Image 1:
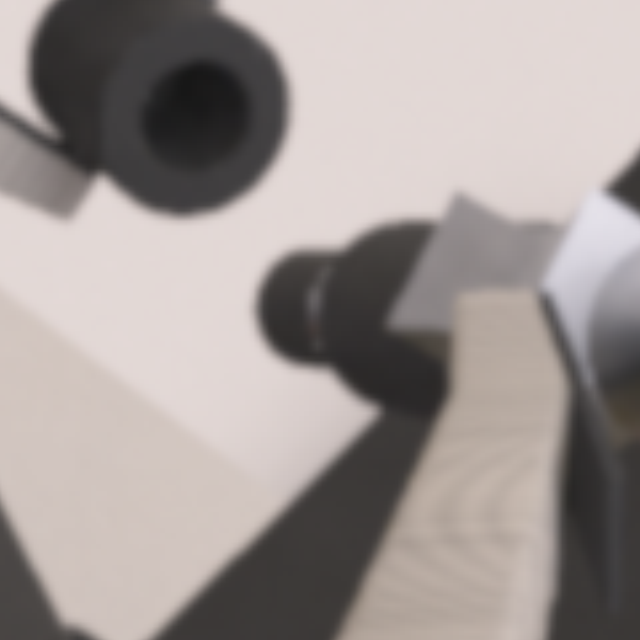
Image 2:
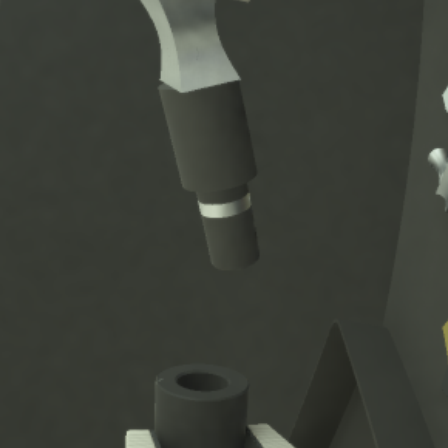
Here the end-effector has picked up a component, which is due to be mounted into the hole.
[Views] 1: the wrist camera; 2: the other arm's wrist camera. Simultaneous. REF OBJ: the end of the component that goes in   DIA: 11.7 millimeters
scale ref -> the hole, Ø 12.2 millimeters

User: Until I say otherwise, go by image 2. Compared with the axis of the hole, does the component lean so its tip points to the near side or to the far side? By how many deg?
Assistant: 13° to the far side

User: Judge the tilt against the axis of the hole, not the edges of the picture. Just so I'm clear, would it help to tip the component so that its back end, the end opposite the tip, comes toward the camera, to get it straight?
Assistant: No

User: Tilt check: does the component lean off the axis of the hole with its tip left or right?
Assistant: right

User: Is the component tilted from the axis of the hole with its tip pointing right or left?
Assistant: right

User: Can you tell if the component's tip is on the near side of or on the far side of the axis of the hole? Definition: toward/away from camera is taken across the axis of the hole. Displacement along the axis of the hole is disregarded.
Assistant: far side

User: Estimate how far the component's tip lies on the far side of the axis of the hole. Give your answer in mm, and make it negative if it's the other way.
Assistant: 9.2

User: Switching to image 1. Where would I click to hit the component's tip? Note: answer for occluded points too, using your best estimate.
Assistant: (307, 307)

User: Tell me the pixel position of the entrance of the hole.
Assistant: (196, 118)

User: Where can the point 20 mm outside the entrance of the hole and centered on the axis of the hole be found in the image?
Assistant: (272, 175)

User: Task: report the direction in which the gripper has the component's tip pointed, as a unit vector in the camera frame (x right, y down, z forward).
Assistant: [-0.42, 0.08, 0.91]

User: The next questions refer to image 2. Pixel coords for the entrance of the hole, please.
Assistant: (202, 380)

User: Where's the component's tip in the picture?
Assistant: (235, 259)

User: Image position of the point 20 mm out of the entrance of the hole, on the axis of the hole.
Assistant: (206, 297)

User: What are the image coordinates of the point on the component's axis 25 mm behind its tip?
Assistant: (215, 159)

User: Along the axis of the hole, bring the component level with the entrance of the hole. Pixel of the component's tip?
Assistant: (230, 367)

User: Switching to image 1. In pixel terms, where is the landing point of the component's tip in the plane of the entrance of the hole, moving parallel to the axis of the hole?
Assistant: (202, 219)

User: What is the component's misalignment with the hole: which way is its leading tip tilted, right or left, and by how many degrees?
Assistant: Left, 2 degrees
